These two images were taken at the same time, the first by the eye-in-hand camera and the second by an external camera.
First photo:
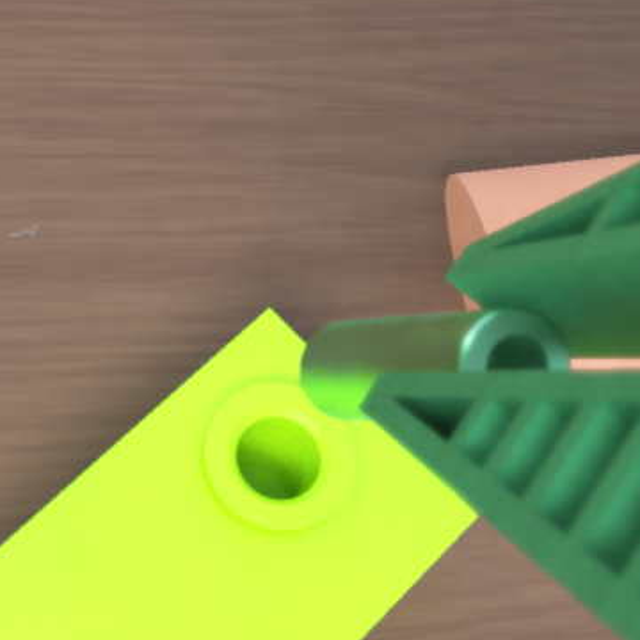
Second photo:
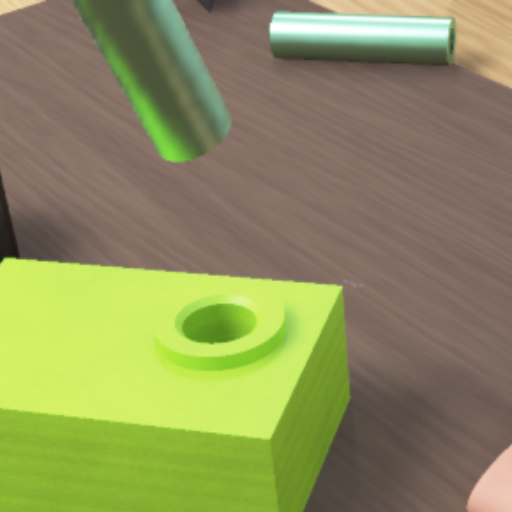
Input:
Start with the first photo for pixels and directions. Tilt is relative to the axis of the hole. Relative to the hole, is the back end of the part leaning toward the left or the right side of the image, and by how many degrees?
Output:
Toward the right side, 5 degrees

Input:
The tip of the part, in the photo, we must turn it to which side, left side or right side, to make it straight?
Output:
right

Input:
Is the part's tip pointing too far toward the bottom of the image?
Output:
No

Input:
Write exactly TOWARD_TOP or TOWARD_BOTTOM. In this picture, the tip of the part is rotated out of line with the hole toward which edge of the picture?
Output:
TOWARD_TOP

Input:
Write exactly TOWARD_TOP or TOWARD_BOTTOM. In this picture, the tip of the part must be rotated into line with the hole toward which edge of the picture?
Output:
TOWARD_BOTTOM
